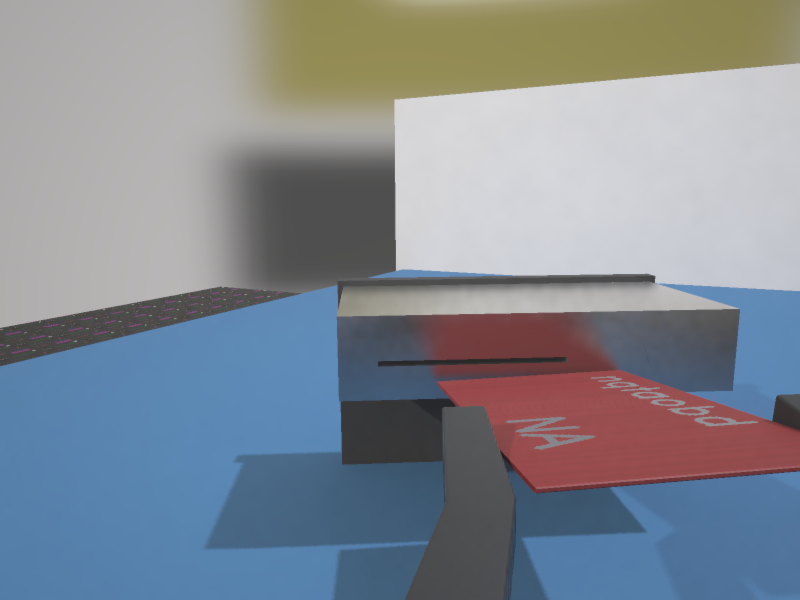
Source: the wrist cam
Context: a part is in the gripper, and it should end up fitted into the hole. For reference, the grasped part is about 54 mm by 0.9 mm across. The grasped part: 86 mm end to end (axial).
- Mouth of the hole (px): x=473, y=361
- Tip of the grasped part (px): x=529, y=377
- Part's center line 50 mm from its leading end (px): x=606, y=418
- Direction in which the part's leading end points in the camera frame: [-0.10, -0.04, 0.99]
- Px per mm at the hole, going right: 3.5
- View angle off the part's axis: 20°
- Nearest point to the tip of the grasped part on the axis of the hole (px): x=474, y=363
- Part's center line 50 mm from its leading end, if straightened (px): x=595, y=448
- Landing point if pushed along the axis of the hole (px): x=528, y=375

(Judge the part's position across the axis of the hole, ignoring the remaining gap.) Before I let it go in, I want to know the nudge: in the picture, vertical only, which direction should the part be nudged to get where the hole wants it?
Up

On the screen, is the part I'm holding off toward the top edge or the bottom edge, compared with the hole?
bottom

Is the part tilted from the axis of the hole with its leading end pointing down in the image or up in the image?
Down

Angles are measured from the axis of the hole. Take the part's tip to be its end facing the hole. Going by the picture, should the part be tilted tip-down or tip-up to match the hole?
tip-up

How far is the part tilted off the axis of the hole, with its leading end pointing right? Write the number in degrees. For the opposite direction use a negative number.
-2

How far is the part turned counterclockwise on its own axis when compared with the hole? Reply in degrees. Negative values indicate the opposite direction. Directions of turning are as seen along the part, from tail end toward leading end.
2

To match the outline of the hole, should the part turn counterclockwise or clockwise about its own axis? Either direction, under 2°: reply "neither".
neither
